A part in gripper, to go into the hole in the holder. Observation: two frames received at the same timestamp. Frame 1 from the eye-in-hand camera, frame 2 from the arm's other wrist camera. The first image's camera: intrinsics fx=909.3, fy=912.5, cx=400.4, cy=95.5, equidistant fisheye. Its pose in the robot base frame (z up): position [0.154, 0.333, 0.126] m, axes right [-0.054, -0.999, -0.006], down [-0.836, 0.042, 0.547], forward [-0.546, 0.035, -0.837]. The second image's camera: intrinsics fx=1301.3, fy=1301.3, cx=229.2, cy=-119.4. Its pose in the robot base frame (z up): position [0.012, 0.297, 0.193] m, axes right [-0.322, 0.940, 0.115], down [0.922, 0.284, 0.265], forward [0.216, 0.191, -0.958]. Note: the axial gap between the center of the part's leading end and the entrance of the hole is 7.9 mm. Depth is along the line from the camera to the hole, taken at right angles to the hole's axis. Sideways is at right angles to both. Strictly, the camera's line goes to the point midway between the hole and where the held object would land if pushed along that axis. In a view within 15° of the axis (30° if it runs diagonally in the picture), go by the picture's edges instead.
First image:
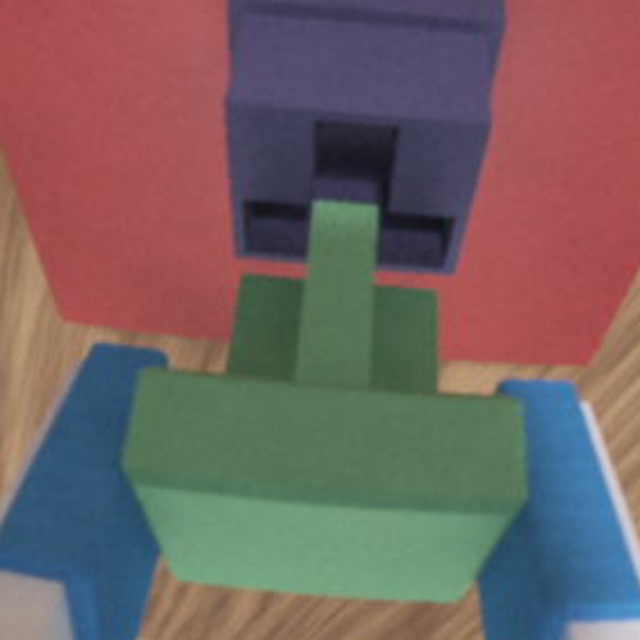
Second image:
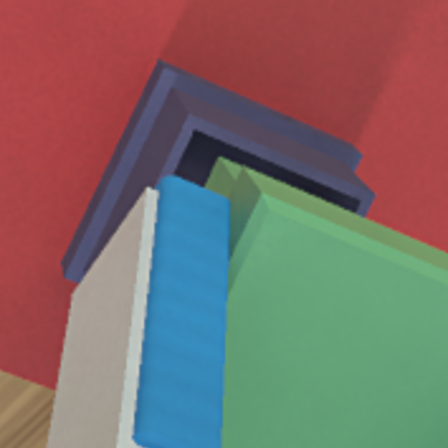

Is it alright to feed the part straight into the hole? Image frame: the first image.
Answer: Not yet. Shift the part 1 mm toward the viewer. Then guide it straight in.
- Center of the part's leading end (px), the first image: (341, 261)
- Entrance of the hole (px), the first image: (350, 198)
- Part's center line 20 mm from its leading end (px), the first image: (327, 432)
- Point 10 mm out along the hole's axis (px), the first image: (344, 272)
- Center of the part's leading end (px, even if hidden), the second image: (258, 270)
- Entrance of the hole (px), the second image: (238, 252)
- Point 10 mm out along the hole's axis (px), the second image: (255, 283)
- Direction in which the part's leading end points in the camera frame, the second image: [-0.20, -0.09, 0.98]
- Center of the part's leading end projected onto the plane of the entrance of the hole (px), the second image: (244, 246)
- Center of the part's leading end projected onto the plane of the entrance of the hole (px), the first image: (346, 203)
